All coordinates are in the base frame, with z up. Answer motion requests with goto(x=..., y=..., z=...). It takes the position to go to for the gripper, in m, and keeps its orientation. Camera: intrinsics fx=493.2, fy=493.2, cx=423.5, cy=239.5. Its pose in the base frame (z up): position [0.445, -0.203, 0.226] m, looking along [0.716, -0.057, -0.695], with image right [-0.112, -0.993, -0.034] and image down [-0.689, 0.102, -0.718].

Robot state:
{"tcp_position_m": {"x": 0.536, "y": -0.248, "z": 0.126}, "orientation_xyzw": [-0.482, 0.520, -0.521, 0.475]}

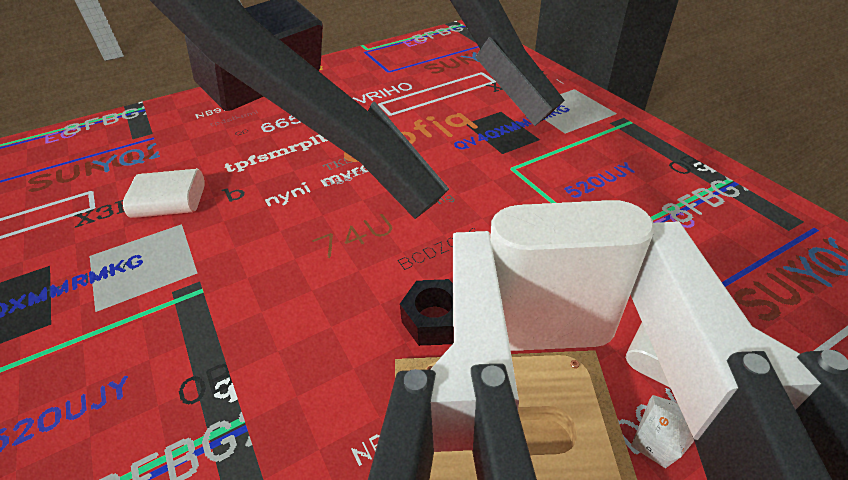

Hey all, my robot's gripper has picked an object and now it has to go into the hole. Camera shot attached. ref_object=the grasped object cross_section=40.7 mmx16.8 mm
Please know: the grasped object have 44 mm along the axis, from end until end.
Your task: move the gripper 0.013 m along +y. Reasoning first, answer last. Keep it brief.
Now at {"x": 0.536, "y": -0.248, "z": 0.126}
Move by {"x": 0.000, "y": 0.013, "z": 0.000}
x: 0.536 + 0.000 = 0.536
y: -0.248 + 0.013 = -0.235
z: 0.126 + 0.000 = 0.126
=> goto(x=0.536, y=-0.235, z=0.126)
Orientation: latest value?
[-0.482, 0.520, -0.521, 0.475]
